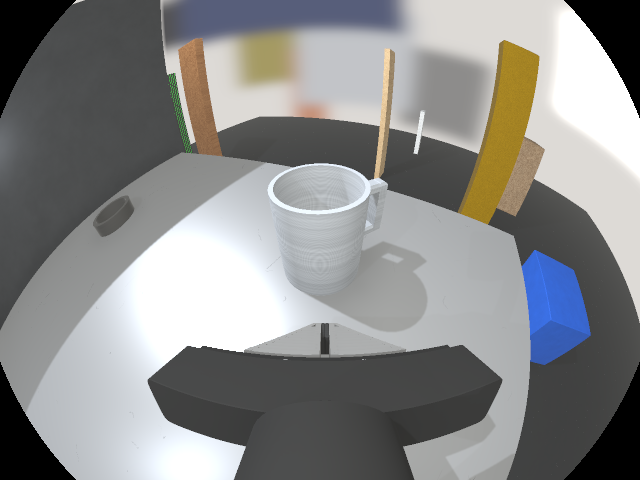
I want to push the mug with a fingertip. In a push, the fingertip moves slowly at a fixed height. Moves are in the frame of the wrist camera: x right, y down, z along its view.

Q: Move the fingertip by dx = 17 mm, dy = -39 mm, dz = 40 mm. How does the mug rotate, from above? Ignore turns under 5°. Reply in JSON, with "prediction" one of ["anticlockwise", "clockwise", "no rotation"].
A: {"prediction": "anticlockwise"}
